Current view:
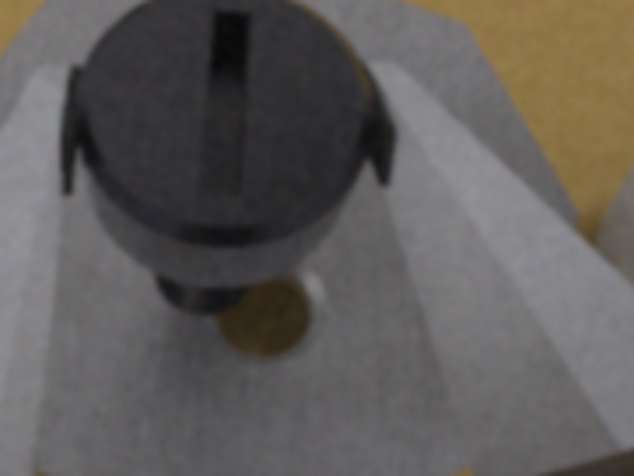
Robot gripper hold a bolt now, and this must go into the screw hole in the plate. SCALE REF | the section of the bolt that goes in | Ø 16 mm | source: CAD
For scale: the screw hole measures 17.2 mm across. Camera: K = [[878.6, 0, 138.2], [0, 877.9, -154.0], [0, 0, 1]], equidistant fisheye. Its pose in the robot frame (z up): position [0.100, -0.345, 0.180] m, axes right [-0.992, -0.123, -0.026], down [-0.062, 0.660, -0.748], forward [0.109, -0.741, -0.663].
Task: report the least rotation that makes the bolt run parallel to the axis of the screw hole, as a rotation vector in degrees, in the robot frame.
[4, 1, 0]
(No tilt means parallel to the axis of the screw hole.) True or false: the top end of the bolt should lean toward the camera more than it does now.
False
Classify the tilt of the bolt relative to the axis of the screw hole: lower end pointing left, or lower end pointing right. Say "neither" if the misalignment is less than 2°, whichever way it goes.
neither
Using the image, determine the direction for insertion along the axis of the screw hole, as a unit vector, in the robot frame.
[0.00, 0.00, -1.00]
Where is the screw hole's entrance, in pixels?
(265, 307)
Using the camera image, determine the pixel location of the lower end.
(203, 271)
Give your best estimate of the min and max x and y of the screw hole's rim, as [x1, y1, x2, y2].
[215, 262, 315, 353]
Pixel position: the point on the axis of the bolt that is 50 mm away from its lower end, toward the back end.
(221, 139)
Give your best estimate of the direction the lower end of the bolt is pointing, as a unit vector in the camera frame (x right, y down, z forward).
[0.03, 0.70, 0.72]
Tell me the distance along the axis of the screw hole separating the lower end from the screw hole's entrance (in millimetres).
15 mm
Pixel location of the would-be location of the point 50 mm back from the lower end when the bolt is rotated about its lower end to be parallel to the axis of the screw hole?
(219, 111)
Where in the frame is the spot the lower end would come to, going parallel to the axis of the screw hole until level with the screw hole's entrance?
(200, 300)
